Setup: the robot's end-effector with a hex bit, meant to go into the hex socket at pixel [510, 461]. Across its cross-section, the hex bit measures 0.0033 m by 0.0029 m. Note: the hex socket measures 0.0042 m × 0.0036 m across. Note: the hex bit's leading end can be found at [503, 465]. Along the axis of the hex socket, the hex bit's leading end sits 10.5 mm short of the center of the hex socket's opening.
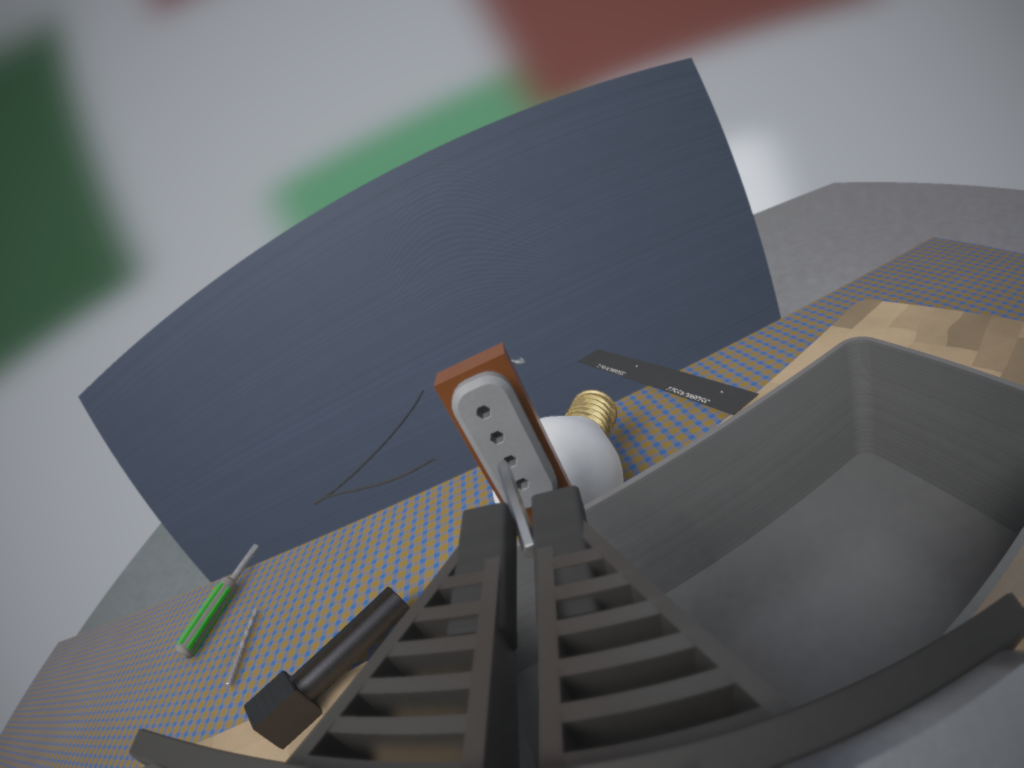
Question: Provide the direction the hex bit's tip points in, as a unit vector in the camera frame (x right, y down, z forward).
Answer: [-0.15, -0.25, 0.96]
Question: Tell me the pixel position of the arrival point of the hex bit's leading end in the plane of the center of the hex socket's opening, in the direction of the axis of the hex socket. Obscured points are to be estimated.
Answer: [501, 446]
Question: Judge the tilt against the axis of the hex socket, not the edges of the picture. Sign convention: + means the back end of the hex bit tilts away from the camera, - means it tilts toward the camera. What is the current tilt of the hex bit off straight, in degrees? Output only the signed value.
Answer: -6
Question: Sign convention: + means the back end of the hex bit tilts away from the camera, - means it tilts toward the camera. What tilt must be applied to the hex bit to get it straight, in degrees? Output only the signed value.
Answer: +6
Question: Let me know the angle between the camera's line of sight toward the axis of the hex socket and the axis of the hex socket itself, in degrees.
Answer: 29 degrees
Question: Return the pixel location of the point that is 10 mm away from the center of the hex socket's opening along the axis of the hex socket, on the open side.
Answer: [512, 479]
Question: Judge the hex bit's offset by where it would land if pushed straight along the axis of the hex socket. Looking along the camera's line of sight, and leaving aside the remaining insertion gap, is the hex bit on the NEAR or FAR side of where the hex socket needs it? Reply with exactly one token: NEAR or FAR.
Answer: NEAR
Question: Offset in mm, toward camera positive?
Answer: 5.0 mm
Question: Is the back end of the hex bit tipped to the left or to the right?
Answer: right
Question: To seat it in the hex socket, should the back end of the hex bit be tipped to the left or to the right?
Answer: left
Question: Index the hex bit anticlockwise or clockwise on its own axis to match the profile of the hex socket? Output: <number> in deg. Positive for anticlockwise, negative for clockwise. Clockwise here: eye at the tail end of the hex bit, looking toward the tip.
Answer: 8
